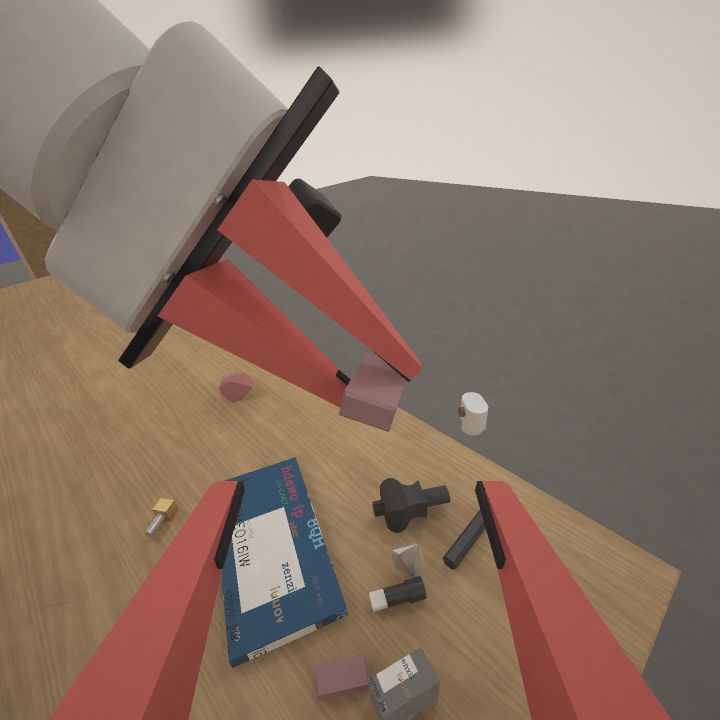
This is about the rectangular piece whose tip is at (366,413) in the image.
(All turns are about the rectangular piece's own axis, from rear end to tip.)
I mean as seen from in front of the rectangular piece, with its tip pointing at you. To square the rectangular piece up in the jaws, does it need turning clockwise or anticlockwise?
clockwise
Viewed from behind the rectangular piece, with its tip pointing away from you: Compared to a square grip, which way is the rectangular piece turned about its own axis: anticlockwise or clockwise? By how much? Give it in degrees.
clockwise, 28°
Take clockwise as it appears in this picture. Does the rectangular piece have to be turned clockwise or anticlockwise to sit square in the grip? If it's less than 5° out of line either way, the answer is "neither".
clockwise
